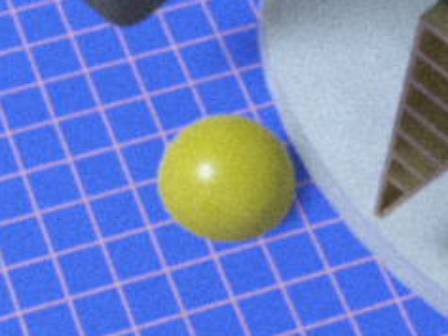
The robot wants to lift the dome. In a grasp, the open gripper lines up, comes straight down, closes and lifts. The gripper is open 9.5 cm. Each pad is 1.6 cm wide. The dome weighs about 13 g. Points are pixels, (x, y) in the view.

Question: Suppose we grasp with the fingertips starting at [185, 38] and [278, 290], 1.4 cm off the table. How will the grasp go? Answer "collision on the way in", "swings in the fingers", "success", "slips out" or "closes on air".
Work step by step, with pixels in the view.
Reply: Way in: clear.
The fingers overlap it by 0.8 cm from their tips.
They meet a corner or a slope.
That's too steep for friction to hold.
Answer: slips out
